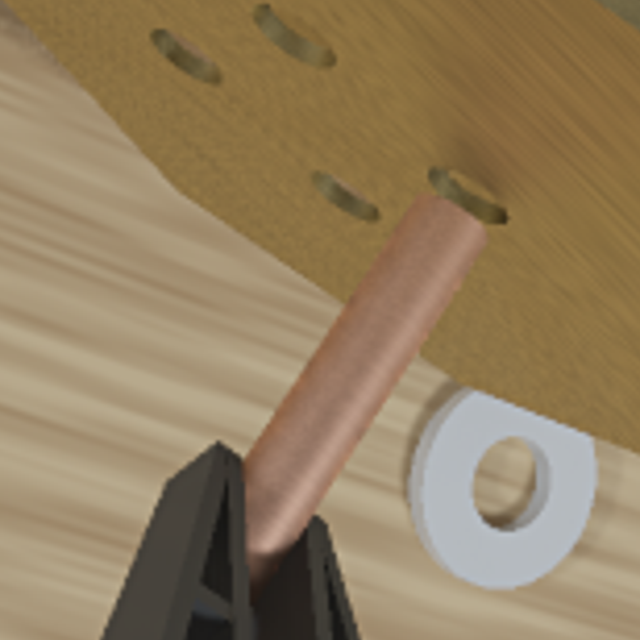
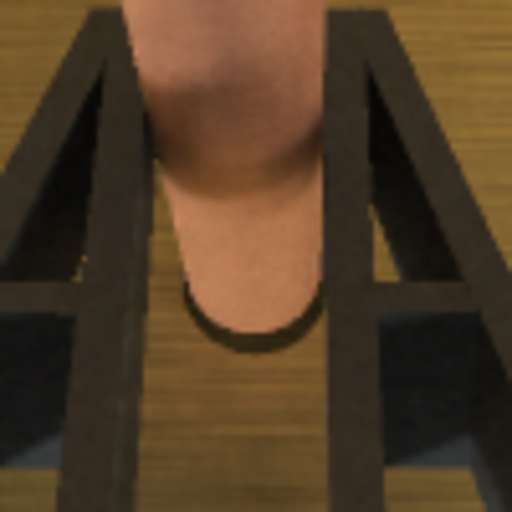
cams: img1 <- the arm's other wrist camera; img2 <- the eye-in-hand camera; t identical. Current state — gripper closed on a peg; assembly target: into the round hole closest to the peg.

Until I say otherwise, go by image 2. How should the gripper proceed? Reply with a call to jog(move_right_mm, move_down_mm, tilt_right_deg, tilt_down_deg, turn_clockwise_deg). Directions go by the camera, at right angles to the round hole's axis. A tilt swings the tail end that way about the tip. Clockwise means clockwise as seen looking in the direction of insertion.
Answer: jog(0.1, 0.4, 0, 0, 0)
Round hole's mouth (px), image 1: (467, 196)
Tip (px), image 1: (451, 218)
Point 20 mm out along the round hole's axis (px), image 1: (364, 356)
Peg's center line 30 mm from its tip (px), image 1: (293, 463)
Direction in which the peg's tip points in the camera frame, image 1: [0.54, -0.80, 0.24]
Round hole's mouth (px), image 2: (255, 282)
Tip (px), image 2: (253, 268)
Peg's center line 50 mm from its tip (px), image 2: (230, 59)
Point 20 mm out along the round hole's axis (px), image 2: (248, 217)
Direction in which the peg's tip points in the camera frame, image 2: [-0.02, 0.43, 0.90]
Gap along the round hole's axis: 2.8 mm
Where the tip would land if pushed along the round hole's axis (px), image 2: (254, 276)
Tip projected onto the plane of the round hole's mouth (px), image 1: (465, 197)
